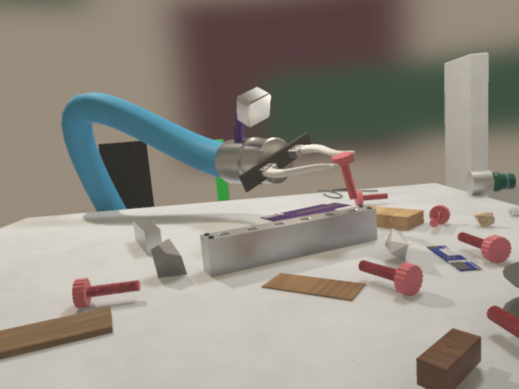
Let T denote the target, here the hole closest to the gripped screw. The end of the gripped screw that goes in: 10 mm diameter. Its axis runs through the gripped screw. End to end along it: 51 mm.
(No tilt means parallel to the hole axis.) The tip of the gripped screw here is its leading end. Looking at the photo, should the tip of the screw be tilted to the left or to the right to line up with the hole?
To the left.
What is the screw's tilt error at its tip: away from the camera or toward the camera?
The tip is off by 9.9° away from the camera.
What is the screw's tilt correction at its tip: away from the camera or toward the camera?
The tip needs 9.9° toward the camera.
